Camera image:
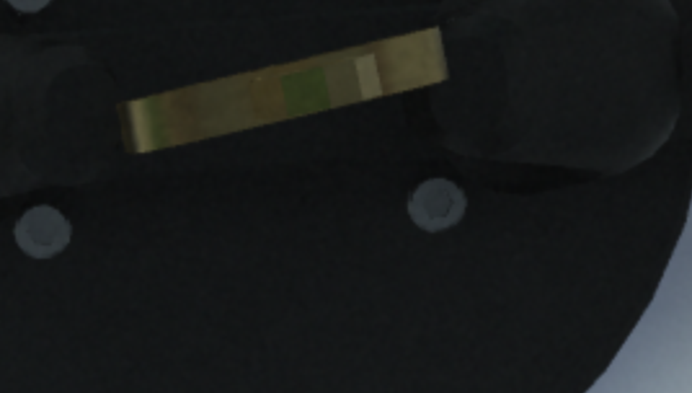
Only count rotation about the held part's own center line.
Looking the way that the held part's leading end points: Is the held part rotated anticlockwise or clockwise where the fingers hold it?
clockwise
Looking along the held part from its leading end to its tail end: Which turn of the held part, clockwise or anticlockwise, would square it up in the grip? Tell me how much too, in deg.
clockwise, 9.5 degrees
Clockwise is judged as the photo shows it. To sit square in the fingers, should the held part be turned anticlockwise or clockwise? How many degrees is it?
clockwise, 9.5 degrees
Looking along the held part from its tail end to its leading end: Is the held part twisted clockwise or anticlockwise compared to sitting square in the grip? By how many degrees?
clockwise, 9.5 degrees
